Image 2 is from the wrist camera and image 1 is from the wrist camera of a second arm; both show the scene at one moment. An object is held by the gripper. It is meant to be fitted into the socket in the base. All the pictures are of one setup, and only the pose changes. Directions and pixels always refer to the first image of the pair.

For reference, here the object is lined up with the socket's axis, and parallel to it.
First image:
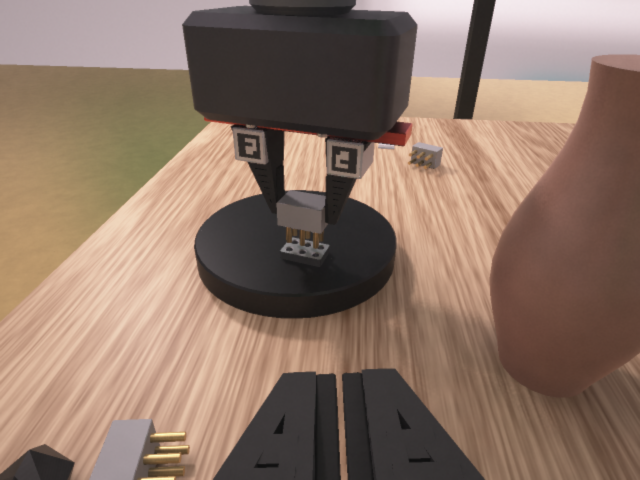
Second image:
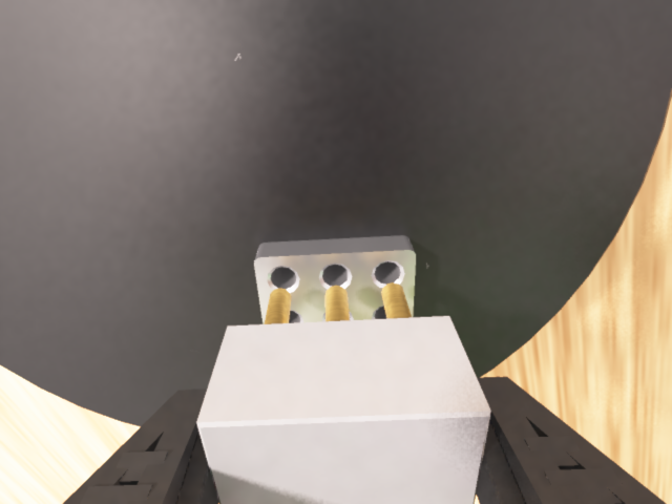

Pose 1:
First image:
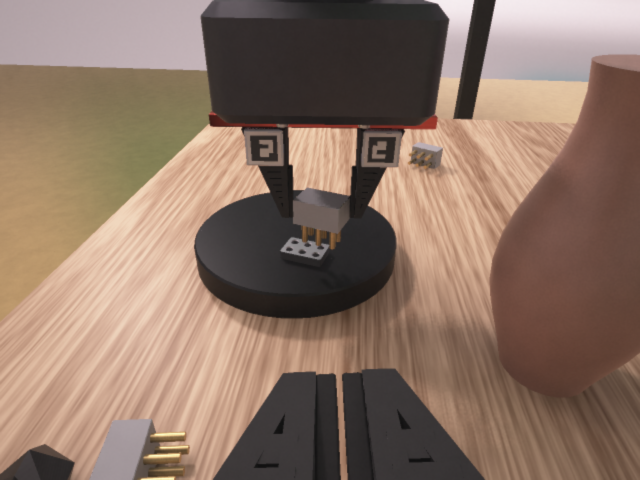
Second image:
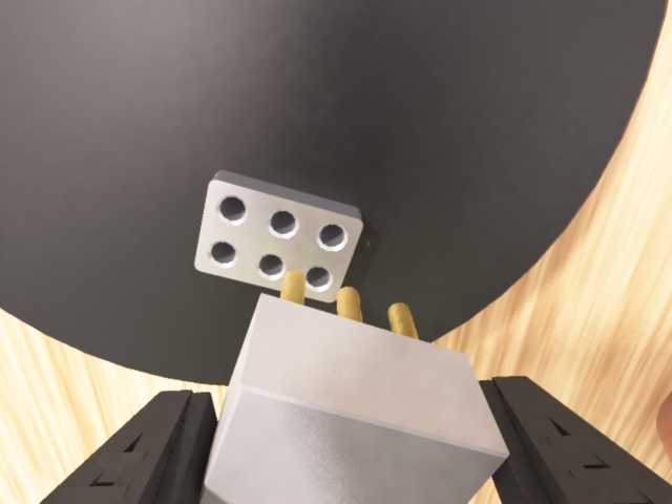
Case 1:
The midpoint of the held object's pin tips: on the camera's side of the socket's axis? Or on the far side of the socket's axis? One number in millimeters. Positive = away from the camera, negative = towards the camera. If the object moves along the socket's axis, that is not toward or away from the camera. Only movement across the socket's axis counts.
-7.6
